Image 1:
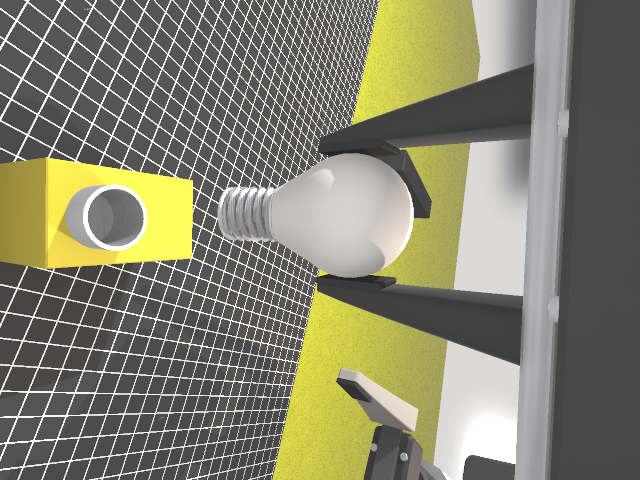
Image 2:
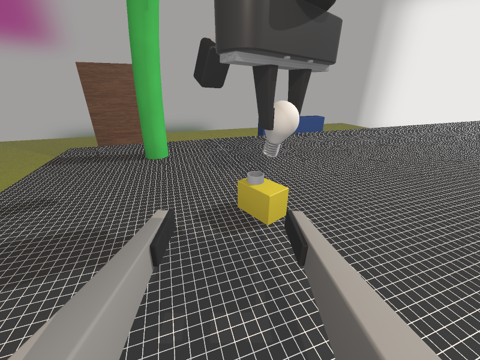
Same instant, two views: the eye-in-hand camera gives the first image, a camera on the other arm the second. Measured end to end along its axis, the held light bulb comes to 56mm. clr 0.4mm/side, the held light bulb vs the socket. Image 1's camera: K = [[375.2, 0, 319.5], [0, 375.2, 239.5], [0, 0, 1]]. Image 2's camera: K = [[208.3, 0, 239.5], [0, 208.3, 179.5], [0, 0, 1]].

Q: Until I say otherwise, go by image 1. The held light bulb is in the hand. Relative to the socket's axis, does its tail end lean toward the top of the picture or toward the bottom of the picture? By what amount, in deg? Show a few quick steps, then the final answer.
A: Leading end at (229, 213)
50 mm back along its center line: (392, 216)
If it were straight, that would be at (380, 215)
The difference has a component of 1.1 px toward the bottom of the picture
At about 3.81 px/mm, that's 1.1 / 3.81 = 0.3 mm
Its tail end leans asin(0.3 / 50) = 0° that way
=> 0 degrees
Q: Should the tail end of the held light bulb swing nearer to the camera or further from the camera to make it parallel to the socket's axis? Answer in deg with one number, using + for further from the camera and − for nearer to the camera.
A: -17
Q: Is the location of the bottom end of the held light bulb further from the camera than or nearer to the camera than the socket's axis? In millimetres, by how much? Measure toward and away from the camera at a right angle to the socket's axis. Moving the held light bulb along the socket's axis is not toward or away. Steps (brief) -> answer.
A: Image 1: leading end at (229, 213), socket at (117, 217)
Image 2: leading end at (269, 153), socket at (255, 174)
Let g be the gap along the axis, d the offset away from image 1's camera, and s the offset downward in image 1
s ≈ -1.8 mm
In image 1 it looks 30.8 mm out along the axis: 0.52 g + 0.86 d + 0.01 s = 30.8
In image 2 it looks 23.1 mm out along the axis: 0.93 g - 0.25 d - 0.27 s = 23.1
Solving: g = 29.2 mm, d = 18.2 mm
=> further, 18.2 mm
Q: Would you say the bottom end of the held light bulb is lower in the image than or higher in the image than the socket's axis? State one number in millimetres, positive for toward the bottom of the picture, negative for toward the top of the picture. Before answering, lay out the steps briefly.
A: Leading end at (229, 213), socket at (117, 217)
Gap along the axis ≈ 29.4 mm
Pushed straight in, it lands at (167, 213)
Its miss has a component of 5.4 px toward the top of the picture
Scale that way ≈ 3.03 px/mm
Offset = 5.4 / 3.03 = 1.8 mm
=> -1.8
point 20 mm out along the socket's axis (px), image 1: (159, 218)
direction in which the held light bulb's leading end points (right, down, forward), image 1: [-0.97, -0.03, 0.23]
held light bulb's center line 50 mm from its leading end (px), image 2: (284, 107)
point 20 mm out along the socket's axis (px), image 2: (256, 158)
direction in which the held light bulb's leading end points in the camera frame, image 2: [-0.20, 0.78, 0.59]
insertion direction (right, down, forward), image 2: [0.00, 0.92, 0.40]
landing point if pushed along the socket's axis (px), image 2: (268, 178)
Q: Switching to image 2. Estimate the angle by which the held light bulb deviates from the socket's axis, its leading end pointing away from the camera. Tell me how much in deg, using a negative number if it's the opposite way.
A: 12
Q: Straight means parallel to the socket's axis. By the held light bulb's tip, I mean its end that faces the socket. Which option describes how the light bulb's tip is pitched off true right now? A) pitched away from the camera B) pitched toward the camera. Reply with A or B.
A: A
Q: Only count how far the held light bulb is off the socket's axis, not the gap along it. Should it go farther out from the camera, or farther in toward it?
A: Farther out from the camera, 10.7 mm.
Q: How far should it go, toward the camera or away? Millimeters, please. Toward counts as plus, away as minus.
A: -10.7 mm
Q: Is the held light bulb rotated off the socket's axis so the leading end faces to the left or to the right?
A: left
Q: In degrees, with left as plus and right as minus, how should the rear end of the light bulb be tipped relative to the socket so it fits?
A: +13°
